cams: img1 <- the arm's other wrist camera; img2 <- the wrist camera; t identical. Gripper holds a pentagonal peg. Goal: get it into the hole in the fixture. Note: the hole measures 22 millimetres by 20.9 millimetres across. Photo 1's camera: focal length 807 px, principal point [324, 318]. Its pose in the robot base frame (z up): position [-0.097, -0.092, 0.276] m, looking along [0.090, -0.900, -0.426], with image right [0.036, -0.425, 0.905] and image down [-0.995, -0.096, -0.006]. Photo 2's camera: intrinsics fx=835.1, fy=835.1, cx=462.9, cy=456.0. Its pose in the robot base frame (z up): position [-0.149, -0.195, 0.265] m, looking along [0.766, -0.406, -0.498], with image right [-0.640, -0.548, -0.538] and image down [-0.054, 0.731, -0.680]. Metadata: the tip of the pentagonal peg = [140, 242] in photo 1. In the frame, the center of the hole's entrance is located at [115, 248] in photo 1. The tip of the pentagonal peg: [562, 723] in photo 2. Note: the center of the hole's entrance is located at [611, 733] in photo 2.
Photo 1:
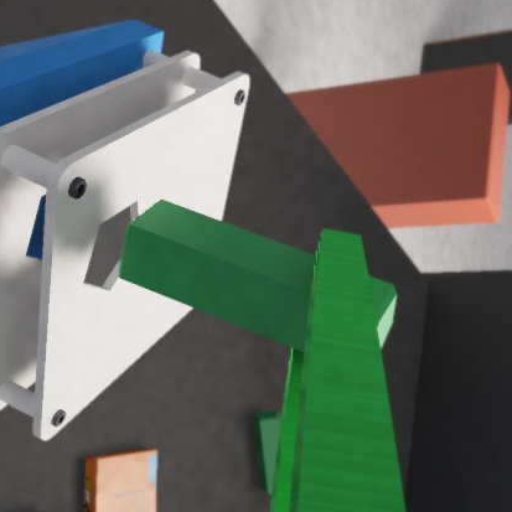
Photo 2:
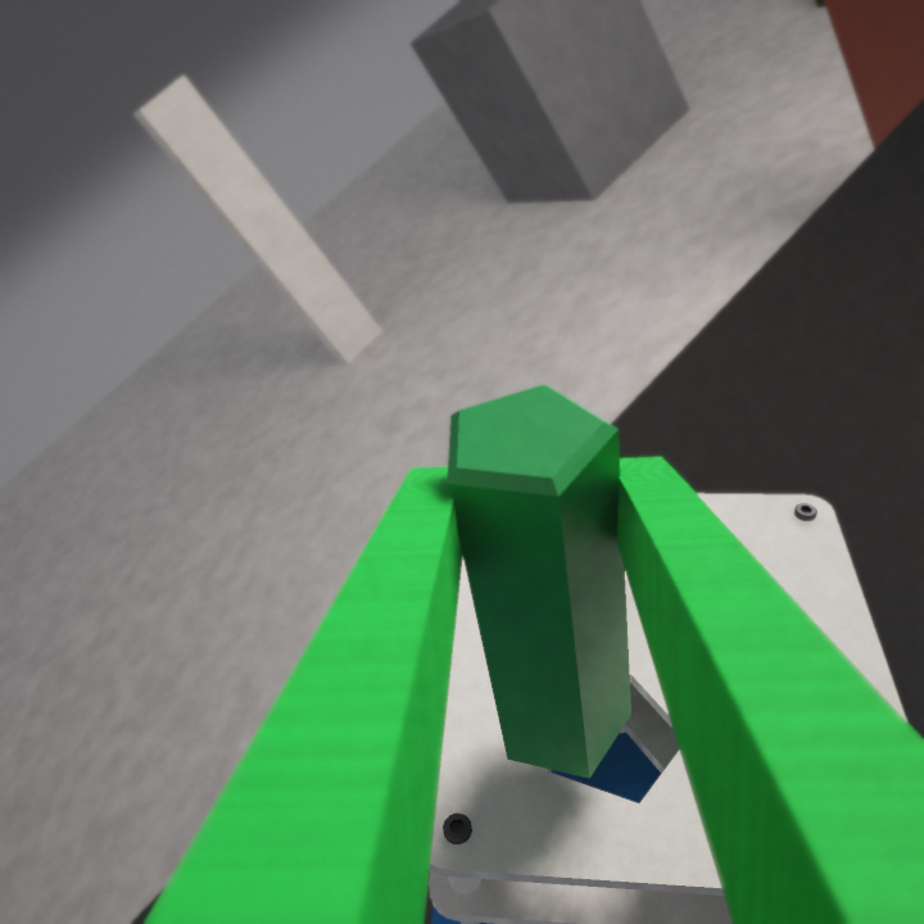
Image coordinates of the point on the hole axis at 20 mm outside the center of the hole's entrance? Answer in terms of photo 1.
[194, 286]
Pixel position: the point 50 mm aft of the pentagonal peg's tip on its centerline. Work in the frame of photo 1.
[362, 327]
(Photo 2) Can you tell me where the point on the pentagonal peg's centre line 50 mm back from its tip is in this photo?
[526, 458]
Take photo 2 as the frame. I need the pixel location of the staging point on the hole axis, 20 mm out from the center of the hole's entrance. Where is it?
[616, 652]
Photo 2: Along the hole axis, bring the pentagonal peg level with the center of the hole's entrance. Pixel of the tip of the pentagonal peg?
[562, 753]
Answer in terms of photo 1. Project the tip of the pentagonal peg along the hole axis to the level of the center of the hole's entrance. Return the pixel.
[108, 226]
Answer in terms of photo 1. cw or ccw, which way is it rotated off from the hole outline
ccw
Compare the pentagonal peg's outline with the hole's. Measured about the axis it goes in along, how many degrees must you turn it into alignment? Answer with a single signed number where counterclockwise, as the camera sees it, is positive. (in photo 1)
-5 degrees
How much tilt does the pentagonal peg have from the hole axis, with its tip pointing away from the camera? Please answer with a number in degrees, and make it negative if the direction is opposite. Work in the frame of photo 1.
+3
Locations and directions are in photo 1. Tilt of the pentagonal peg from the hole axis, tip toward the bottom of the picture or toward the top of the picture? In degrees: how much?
down, 3°
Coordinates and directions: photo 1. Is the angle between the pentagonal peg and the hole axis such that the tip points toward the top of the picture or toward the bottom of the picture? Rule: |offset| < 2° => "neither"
down
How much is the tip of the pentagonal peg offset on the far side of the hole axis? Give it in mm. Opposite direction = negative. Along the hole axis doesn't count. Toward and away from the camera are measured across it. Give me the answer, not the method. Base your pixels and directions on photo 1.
-7.4
